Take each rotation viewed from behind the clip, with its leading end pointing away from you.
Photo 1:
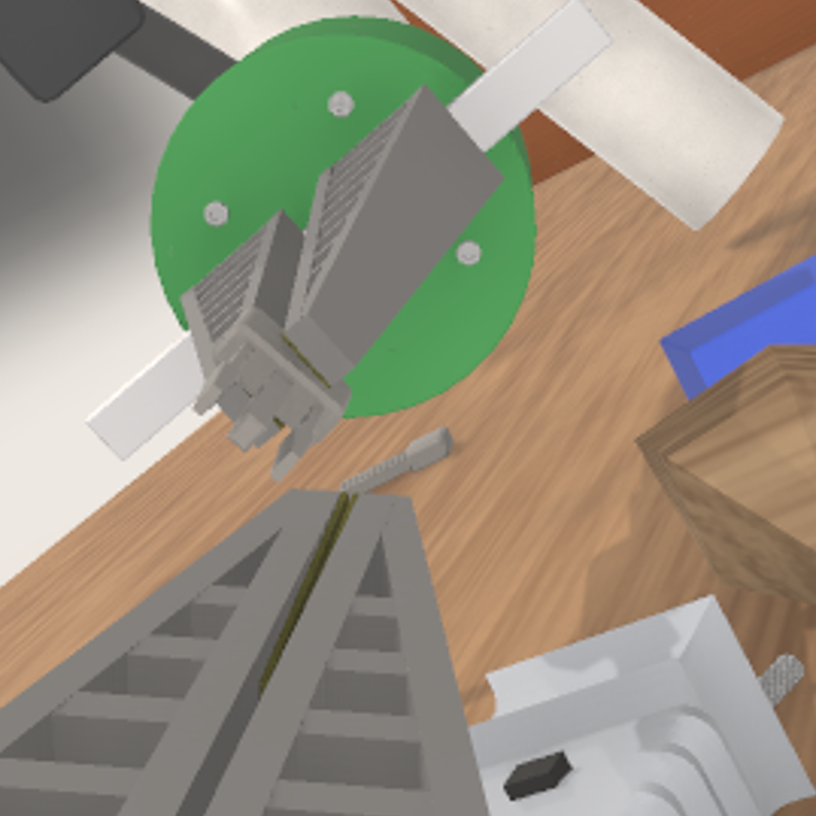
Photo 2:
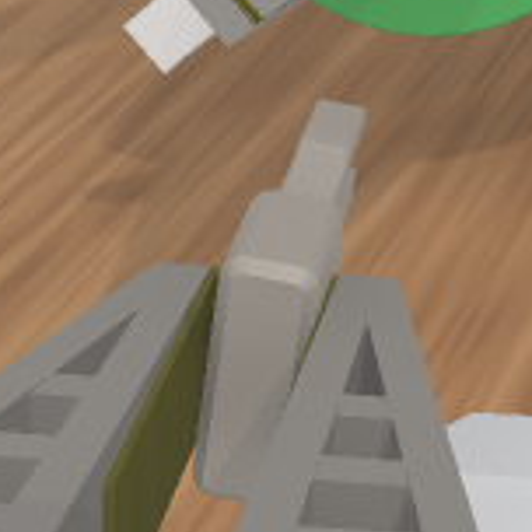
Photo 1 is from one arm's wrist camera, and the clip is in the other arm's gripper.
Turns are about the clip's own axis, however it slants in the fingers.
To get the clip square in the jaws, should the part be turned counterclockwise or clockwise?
counterclockwise
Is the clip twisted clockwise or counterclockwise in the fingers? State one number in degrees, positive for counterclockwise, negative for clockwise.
-7.8
